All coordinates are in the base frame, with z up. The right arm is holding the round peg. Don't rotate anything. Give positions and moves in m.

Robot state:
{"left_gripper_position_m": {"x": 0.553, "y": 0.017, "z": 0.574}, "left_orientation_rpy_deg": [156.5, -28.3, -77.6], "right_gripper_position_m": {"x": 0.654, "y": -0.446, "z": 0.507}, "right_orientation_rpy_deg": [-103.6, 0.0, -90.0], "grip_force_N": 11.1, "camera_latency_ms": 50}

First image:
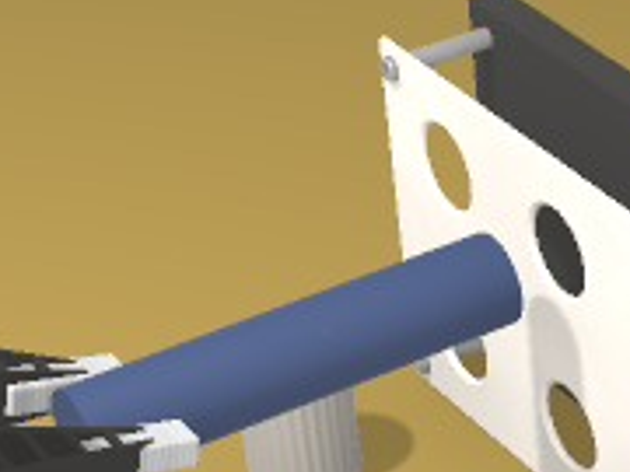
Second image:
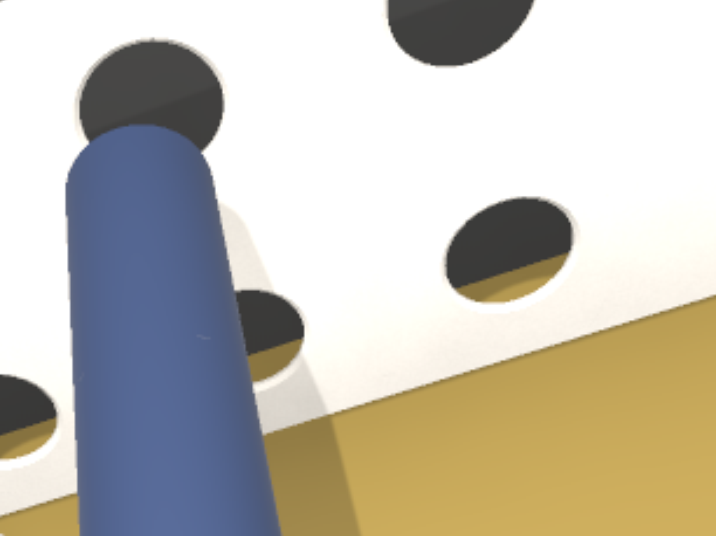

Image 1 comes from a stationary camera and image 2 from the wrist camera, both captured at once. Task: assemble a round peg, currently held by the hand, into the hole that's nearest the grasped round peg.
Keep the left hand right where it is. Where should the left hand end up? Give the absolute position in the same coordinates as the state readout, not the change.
{"x": 0.553, "y": 0.017, "z": 0.574}
